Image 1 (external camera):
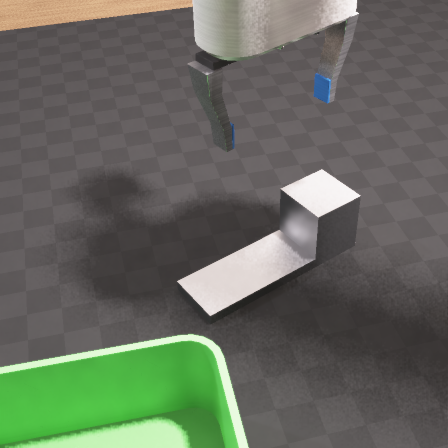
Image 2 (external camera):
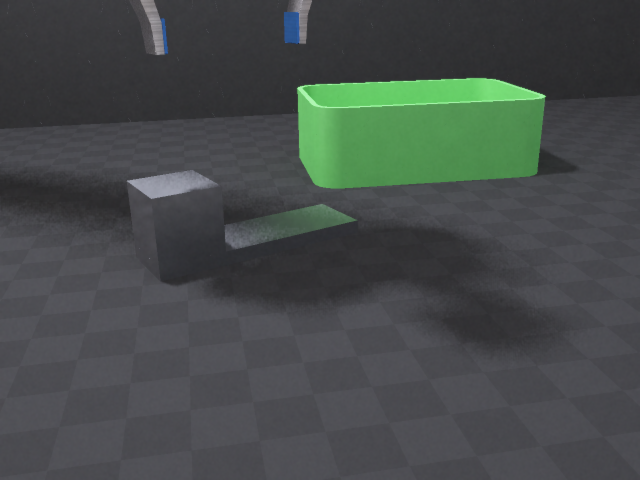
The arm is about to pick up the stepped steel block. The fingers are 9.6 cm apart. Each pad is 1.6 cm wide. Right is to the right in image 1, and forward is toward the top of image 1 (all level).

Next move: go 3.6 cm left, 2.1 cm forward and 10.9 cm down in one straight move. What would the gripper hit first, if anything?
Nothing
